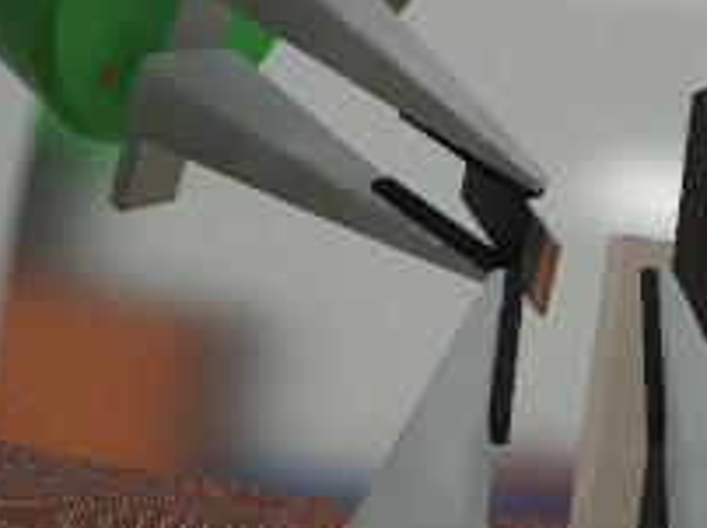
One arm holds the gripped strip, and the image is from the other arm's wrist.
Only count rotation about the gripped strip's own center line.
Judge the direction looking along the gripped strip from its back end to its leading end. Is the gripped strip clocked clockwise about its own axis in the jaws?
Yes
